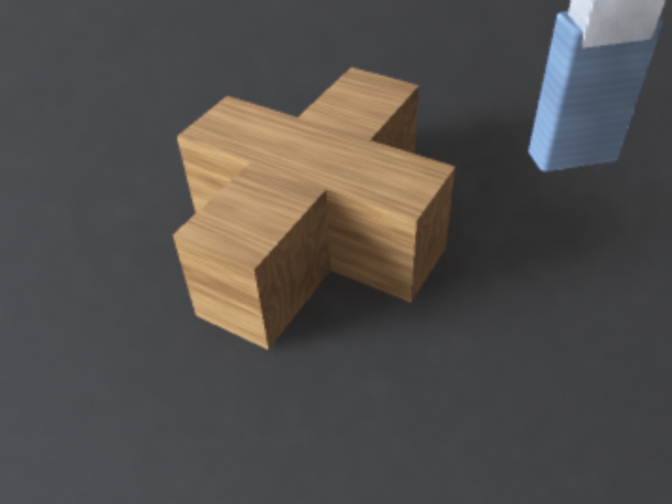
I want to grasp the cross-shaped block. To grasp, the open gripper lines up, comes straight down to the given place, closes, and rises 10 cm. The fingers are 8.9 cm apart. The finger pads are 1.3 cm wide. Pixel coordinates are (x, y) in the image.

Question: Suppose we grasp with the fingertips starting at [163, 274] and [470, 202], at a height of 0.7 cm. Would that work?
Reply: Yes.
